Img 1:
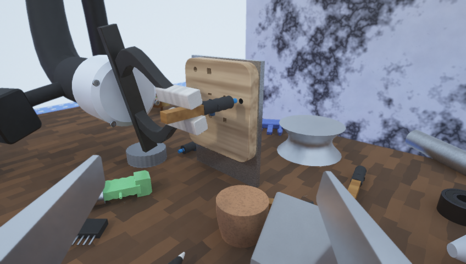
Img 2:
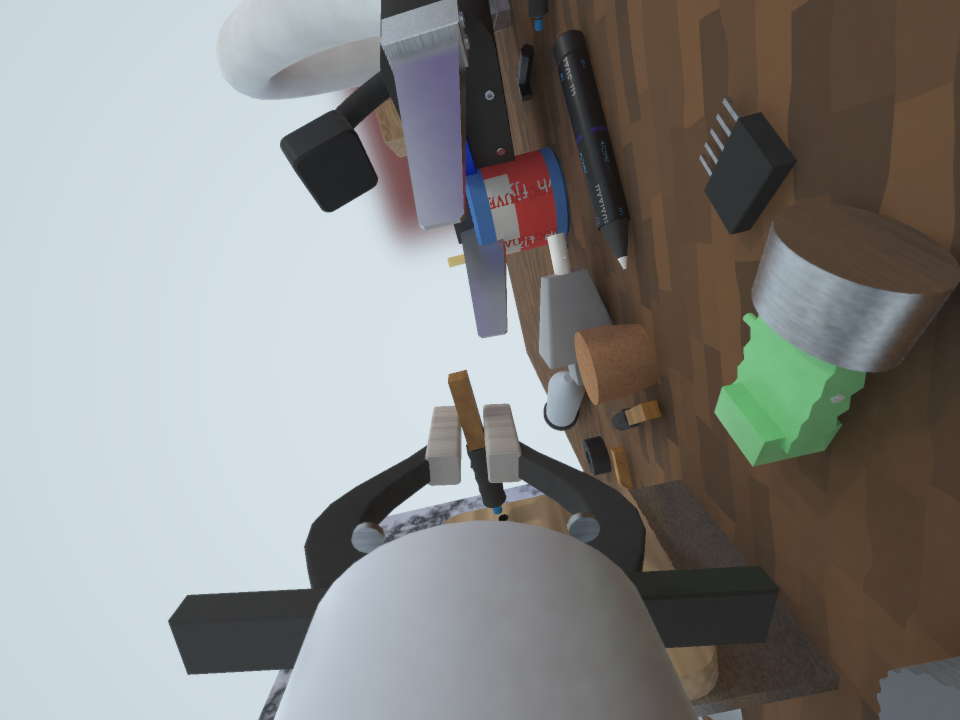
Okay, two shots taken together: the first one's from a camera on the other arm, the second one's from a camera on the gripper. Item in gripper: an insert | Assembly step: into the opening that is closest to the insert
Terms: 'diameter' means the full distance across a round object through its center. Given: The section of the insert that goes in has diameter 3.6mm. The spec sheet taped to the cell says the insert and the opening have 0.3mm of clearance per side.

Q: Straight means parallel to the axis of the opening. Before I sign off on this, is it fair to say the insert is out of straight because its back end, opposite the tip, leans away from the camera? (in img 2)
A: No
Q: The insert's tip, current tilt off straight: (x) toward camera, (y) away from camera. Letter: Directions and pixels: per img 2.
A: y
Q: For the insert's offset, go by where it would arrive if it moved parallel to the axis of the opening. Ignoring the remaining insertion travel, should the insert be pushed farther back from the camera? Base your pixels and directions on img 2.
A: Yes.
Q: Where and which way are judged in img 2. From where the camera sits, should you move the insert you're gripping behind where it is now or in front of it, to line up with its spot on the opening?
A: Behind
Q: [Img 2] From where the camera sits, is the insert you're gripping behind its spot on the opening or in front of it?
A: In front
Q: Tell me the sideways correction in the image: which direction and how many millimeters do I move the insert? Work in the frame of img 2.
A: Right, 1.2 mm
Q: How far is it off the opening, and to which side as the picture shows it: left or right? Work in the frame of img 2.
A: 1.2 mm to the left
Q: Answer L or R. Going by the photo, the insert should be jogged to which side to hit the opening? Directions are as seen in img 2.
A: R
